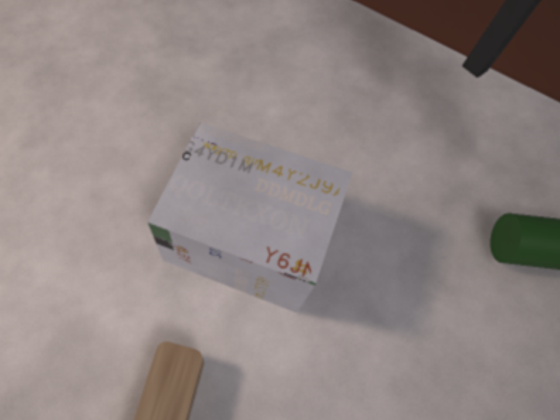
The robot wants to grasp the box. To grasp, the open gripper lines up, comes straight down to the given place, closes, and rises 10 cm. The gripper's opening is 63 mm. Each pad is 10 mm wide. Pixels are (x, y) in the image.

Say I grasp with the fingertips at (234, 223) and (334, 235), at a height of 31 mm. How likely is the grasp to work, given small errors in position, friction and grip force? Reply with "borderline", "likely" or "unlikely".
unlikely
